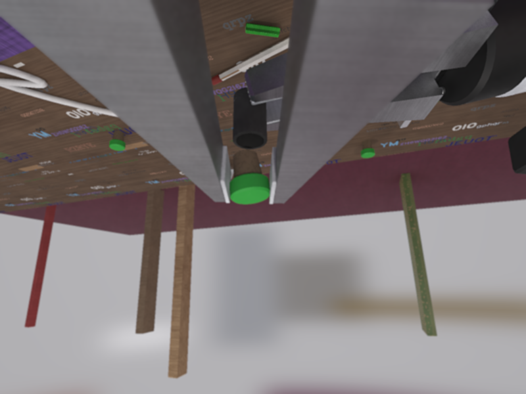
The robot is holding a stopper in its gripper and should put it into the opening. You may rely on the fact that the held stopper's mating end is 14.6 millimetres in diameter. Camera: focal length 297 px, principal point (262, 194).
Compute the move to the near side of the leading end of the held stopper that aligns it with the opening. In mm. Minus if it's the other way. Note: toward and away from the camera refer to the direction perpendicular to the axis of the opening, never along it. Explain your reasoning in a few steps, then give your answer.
Leading end at (245, 156), opening at (250, 141)
Gap along the axis ≈ 8.3 mm
Pushed straight in, it lands at (245, 142)
Its miss has a component of 1.4 px to the far side
Scale that way ≈ 0.98 px/mm
Offset = 1.4 / 0.98 = 1.4 mm
So: 1.4

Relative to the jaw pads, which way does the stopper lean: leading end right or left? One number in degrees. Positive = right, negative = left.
-9

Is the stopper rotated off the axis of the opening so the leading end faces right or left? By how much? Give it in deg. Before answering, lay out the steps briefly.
Leading end at (245, 156)
20 mm back along its center line: (250, 190)
If it were straight, that would be at (245, 191)
The difference has a component of 5.1 px right
At about 2.0 px/mm, that's 5.1 / 2.0 = 2.6 mm
Its back end leans asin(2.6 / 20) = 7° that way, so its leading end points left
So: 7° left

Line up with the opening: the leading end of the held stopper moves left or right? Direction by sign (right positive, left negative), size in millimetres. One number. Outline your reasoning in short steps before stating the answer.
Leading end at (245, 156), opening at (250, 141)
Gap along the axis ≈ 8.3 mm
Pushed straight in, it lands at (245, 142)
Its miss has a component of 4.8 px left
Scale that way ≈ 1.88 px/mm
Offset = 4.8 / 1.88 = 2.6 mm
So: 2.6

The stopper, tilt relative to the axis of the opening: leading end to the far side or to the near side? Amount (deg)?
1° to the far side
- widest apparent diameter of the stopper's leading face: 24 px
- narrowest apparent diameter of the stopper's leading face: 12 px
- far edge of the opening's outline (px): (249, 148)
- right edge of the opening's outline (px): (264, 141)
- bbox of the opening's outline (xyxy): [235, 133, 264, 148]
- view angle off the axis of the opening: 59°
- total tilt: 7°
